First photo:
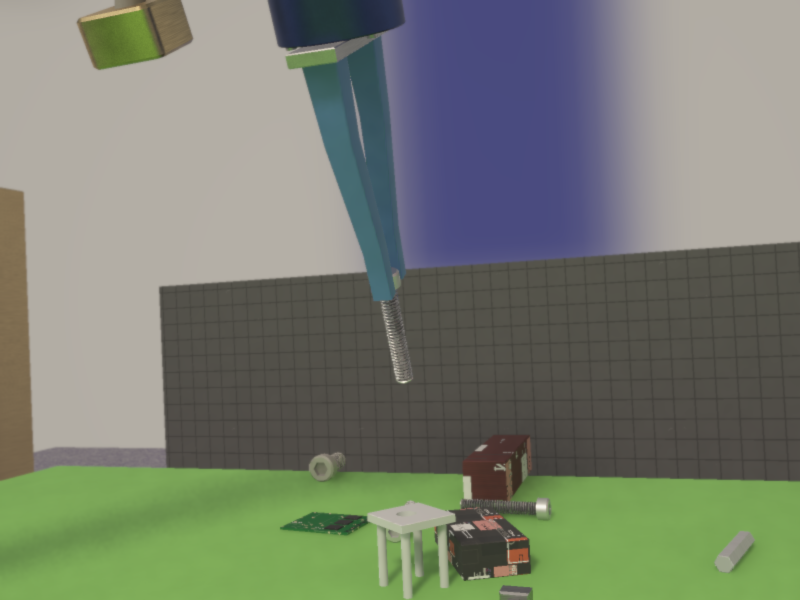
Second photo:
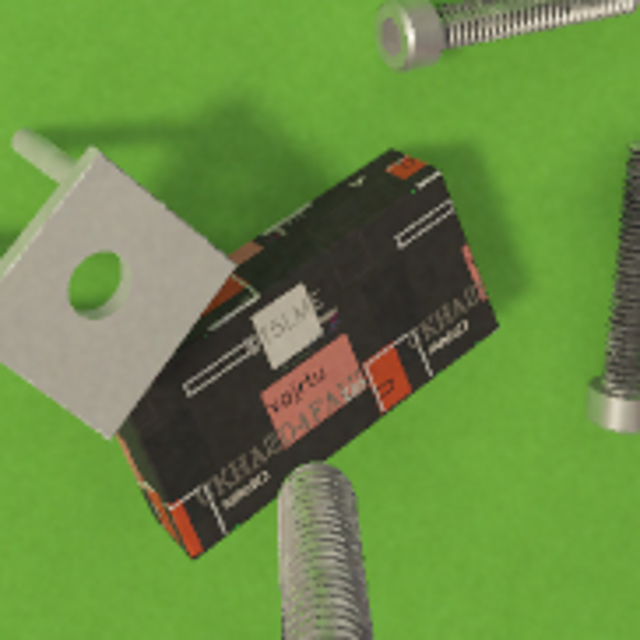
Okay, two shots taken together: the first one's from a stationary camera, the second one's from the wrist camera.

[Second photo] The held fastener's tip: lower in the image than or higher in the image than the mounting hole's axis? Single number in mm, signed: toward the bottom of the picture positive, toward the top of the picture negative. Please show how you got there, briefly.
Tip at [316, 498], mounting hole at [100, 285]
Gap along the axis ≈ 75.2 mm
Pushed straight in, it lands at [97, 303]
Its miss has a component of 17.2 px toward the bottom of the picture
Scale that way ≈ 5.85 px/mm
Offset = 17.2 / 5.85 = 2.9 mm
Answer: 2.9
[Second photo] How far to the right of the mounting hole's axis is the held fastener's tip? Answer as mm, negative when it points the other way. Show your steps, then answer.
Tip at [316, 498], mounting hole at [100, 285]
Gap along the axis ≈ 75.2 mm
Pushed straight in, it lands at [97, 303]
Its miss has a component of 2.9 px to the left
Scale that way ≈ 5.72 px/mm
Offset = 2.9 / 5.72 = 0.5 mm
Answer: -0.5
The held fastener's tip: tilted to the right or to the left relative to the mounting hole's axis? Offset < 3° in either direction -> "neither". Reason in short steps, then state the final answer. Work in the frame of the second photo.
Tip at [316, 498]
20 mm back along its center line: [323, 586]
If it were straight, that would be at [402, 575]
The difference has a component of 72.7 px to the left
At about 7.97 px/mm, that's 72.7 / 7.97 = 9.1 mm
Its back end leans asin(9.1 / 20) = 27° that way, so its tip points to the right
Answer: Right
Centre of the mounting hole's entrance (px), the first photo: [406, 513]
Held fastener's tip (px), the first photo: [404, 378]
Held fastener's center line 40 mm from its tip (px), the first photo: [392, 315]
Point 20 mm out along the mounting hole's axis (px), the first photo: [404, 477]
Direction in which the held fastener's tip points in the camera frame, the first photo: [0.17, 0.89, 0.42]
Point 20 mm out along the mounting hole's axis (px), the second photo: [146, 325]
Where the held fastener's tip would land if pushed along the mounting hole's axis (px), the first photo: [411, 514]
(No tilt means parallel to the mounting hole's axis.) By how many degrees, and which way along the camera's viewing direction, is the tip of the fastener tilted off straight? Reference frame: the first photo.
26° away from the camera
